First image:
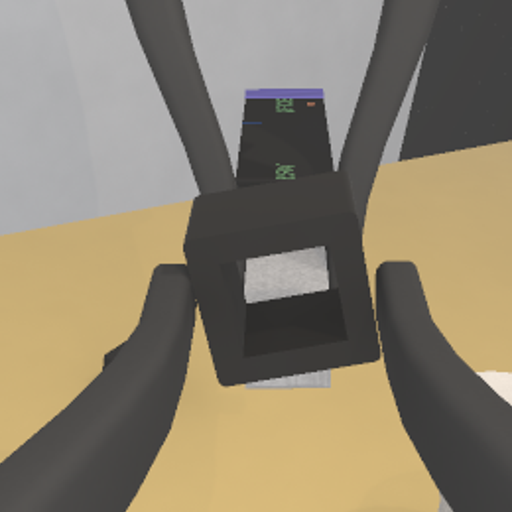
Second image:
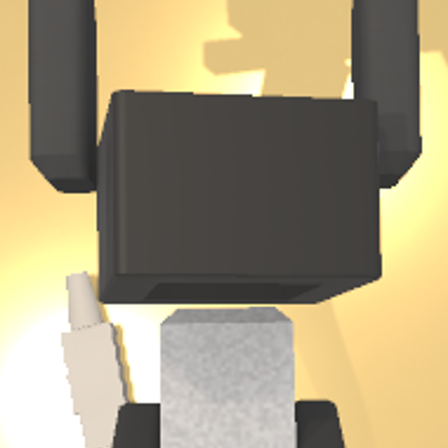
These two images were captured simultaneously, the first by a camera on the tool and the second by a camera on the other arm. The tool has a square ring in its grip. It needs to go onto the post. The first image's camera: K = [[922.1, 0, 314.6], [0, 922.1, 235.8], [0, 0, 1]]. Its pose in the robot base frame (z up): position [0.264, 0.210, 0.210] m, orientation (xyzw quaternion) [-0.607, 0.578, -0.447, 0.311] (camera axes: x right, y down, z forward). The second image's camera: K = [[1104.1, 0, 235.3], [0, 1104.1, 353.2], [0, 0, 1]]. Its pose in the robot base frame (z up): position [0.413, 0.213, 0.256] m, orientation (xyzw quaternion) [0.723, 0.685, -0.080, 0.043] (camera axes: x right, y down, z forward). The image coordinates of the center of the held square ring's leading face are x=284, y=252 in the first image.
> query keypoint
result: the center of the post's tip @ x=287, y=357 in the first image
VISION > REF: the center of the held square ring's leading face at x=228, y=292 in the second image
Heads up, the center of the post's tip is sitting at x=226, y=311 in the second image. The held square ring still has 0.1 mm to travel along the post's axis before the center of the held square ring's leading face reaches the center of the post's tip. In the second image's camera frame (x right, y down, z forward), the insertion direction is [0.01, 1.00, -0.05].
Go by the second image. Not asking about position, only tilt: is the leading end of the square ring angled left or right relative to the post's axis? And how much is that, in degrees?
0°
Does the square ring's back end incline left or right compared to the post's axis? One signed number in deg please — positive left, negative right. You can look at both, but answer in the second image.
0
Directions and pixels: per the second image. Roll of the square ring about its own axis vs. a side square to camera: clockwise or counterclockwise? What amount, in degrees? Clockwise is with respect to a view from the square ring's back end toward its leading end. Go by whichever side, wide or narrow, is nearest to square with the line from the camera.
counterclockwise, 10°
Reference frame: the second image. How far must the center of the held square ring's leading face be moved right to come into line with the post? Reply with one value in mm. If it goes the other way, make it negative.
-0.3
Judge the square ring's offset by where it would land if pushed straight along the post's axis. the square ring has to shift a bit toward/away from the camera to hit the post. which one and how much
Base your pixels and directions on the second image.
away, 20.4 mm
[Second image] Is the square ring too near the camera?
Yes
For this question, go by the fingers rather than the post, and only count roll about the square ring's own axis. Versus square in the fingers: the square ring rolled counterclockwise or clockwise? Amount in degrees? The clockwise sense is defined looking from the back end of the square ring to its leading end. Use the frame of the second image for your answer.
counterclockwise, 10°
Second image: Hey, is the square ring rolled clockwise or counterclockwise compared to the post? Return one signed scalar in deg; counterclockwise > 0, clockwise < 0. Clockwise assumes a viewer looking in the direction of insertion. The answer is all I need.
+10
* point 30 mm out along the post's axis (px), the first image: x=288, y=469
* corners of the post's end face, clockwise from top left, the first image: x=253, y=330, x=320, y=329, x=320, y=384, x=255, y=386
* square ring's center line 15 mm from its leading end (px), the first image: x=285, y=296
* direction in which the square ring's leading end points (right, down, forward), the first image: [-0.03, -0.42, 0.91]
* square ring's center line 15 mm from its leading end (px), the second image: x=226, y=149
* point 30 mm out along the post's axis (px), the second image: x=223, y=69
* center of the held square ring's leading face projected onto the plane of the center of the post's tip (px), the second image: x=228, y=293
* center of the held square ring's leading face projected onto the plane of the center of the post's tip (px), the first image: x=284, y=252
